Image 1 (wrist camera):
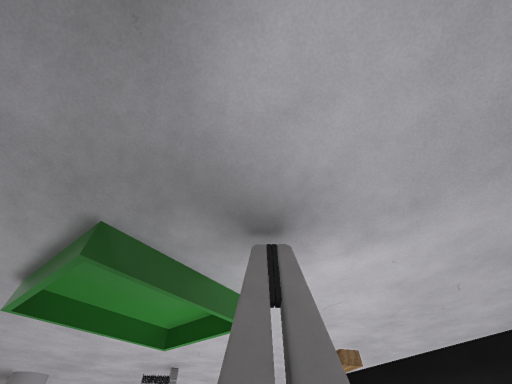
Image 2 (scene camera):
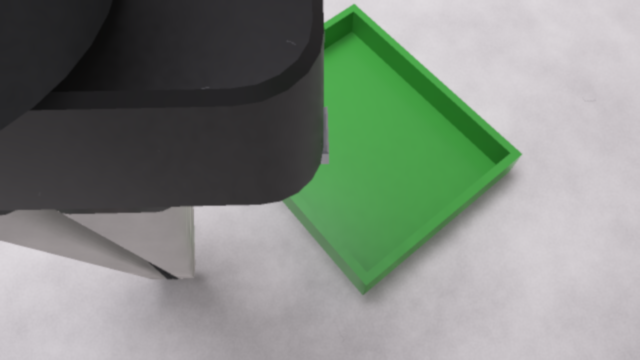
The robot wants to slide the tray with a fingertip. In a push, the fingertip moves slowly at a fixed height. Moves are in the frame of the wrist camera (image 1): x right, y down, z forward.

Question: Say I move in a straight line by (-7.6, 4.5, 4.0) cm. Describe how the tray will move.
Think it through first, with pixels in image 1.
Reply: The push goes from (271, 247) to (154, 299).
In image 1, it goes mostly left.
The center of mass is at (143, 299). Projected to the push's height, it's at (142, 303).
The push's line passes through the center of mass.
Pushing left, through the center of mass, slides it with almost no turn.
Answer: It slides along with almost no turn.
